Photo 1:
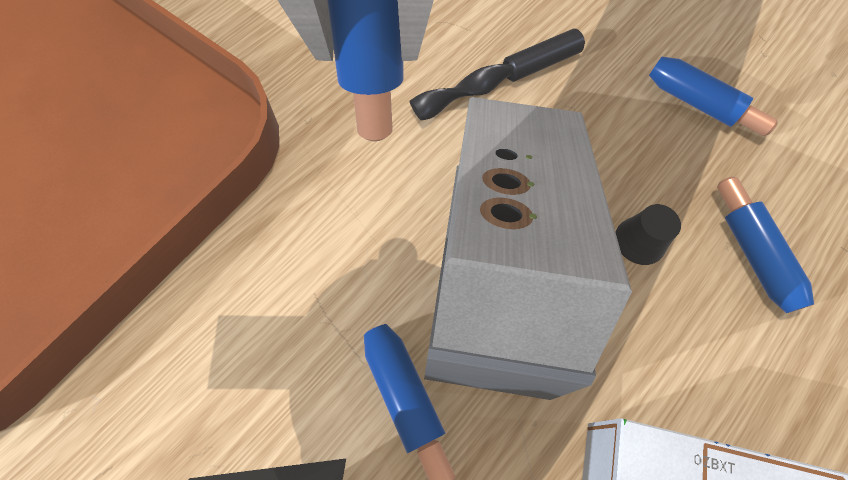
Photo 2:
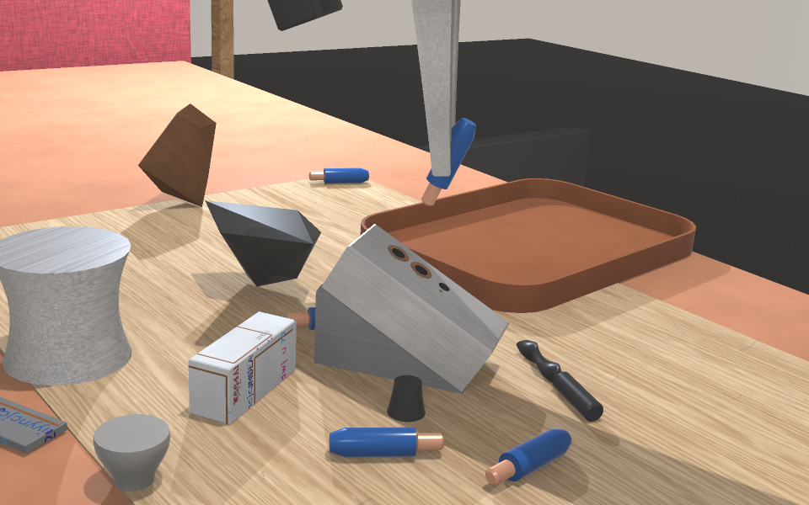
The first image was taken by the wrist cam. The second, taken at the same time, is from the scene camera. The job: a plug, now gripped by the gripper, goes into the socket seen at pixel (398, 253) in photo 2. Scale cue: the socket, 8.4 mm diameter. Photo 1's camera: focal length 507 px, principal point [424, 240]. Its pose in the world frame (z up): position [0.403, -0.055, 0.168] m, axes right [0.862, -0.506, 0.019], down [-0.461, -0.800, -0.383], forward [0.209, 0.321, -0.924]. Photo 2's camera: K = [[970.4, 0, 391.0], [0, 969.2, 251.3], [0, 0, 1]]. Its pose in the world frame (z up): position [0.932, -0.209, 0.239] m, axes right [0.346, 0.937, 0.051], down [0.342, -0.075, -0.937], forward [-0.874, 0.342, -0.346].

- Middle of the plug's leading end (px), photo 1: [375, 134]
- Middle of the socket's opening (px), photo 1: [506, 212]
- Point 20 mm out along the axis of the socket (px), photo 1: [522, 145]
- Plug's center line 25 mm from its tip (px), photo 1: [366, 26]
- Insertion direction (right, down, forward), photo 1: [-0.09, 0.78, 0.62]
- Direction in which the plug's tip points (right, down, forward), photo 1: [0.00, 0.71, 0.71]
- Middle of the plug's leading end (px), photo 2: [426, 203]
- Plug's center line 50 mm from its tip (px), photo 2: [464, 129]
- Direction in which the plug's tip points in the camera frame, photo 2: [-0.43, 0.83, 0.36]
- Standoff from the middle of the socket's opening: 20.3 mm
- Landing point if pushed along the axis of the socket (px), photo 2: [409, 229]
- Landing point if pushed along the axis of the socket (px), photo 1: [372, 206]
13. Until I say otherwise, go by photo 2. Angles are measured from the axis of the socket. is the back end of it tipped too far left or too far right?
left
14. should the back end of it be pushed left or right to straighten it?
right
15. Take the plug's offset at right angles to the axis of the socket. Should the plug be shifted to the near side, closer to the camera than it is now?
Yes
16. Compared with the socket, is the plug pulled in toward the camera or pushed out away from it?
Pushed out
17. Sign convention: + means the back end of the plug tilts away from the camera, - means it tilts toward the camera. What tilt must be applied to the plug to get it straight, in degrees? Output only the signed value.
-5
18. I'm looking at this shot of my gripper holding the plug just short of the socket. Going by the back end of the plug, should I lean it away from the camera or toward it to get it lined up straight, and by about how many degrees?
Toward the camera, 5°
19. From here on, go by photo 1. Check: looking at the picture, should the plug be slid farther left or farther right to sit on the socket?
Farther right
